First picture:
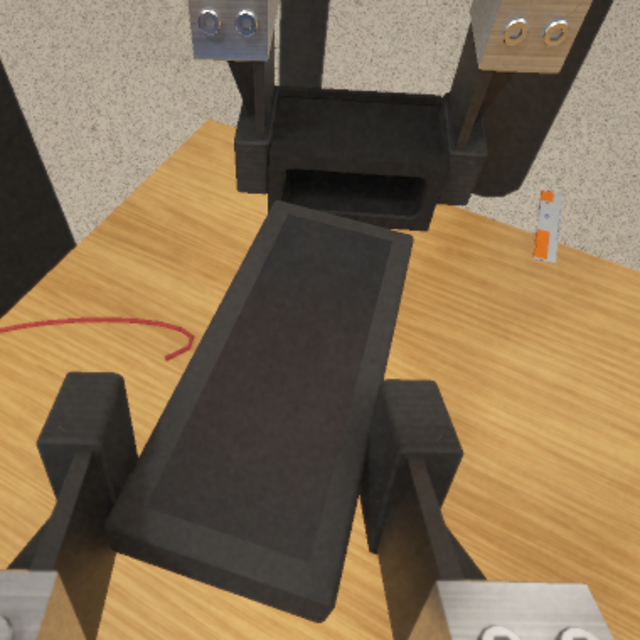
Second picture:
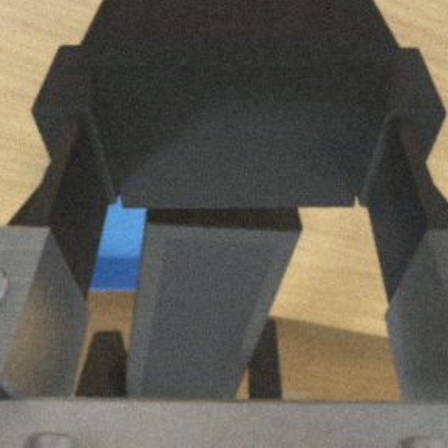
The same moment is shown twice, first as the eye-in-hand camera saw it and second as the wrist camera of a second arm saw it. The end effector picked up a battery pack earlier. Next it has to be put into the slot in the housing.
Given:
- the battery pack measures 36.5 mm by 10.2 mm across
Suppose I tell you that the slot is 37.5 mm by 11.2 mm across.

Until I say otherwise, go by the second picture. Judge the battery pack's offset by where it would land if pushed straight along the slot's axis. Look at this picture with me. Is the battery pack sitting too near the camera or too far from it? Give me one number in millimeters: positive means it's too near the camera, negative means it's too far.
-2.5 mm

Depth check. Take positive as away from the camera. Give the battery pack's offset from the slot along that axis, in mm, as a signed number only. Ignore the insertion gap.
+2.5

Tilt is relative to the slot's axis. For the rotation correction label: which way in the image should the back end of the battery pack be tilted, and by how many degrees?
Right, 11°

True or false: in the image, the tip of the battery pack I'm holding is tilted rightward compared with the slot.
True

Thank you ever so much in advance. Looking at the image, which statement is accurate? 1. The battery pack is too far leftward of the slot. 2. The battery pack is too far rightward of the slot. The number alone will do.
1

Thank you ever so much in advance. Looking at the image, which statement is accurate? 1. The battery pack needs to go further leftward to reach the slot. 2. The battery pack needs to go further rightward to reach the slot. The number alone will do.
2

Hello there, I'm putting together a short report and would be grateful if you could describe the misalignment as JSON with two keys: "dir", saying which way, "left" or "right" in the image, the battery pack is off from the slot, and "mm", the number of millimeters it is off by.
{"dir": "left", "mm": 2.7}
